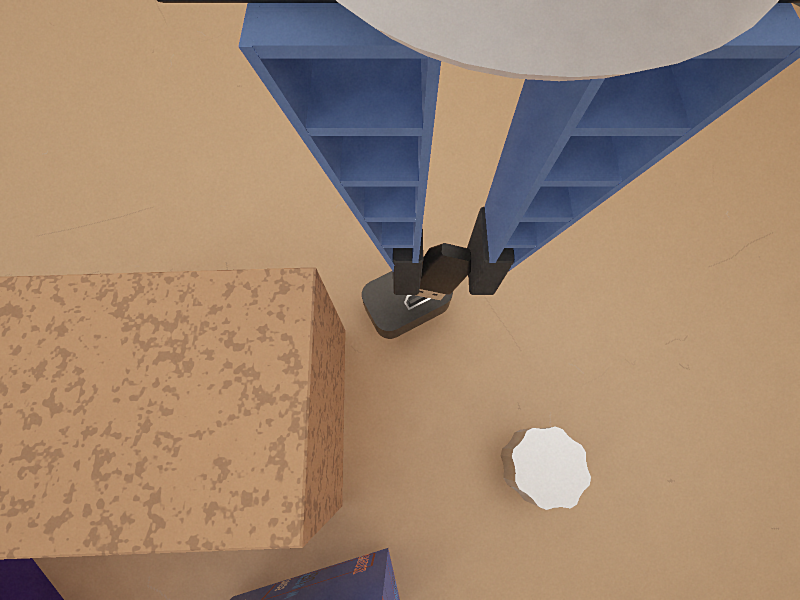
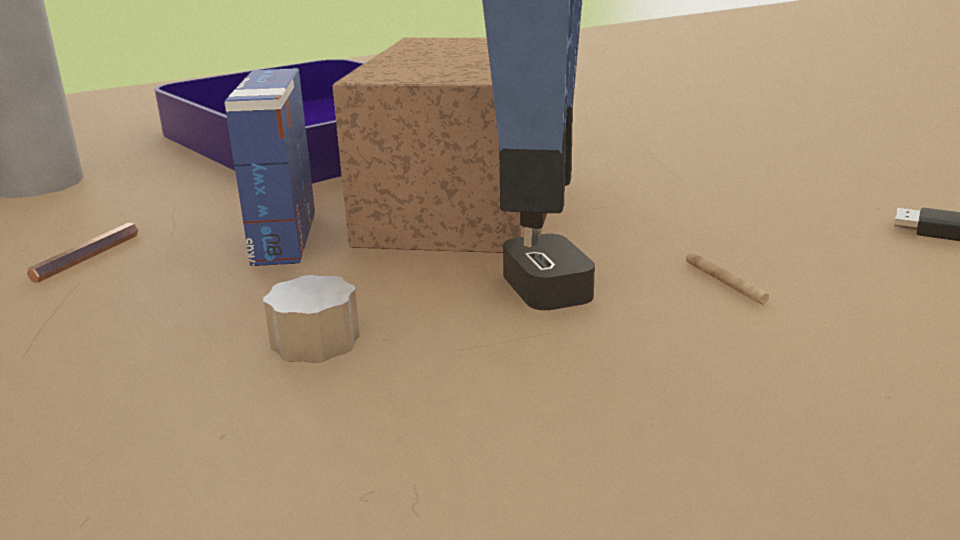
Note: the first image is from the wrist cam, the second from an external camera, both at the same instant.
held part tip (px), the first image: [424, 292]
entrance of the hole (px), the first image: [420, 296]
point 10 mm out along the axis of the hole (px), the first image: [421, 287]
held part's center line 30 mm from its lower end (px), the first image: [452, 256]
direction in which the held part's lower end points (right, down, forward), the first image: [-0.27, 0.41, 0.87]
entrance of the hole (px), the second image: [540, 260]
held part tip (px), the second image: [534, 235]
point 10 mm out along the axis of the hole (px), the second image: [541, 234]
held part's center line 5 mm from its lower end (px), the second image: [534, 224]
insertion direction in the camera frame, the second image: [0.02, 0.91, 0.41]
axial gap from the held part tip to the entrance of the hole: 10.1 mm
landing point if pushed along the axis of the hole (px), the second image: [534, 261]
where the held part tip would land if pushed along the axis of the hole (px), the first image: [423, 301]
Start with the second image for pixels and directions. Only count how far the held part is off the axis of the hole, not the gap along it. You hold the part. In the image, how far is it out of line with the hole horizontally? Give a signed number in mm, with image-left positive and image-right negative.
+2.4 mm
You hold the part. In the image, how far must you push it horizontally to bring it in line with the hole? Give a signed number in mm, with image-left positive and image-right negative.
-2.4 mm
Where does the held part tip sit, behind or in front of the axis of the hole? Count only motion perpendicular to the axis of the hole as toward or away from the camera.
in front
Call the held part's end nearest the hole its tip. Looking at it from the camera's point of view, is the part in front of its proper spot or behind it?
front
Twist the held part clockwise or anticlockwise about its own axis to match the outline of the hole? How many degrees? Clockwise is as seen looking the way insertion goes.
anticlockwise, 33°
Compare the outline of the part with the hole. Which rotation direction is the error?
Clockwise
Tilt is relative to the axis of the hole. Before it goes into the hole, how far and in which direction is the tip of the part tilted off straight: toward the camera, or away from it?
16° away from the camera
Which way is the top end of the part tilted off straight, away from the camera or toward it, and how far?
Toward the camera, 16 degrees
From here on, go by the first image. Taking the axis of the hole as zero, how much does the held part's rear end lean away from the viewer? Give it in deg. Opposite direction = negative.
+7
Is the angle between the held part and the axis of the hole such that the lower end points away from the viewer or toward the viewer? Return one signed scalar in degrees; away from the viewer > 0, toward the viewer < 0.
-7
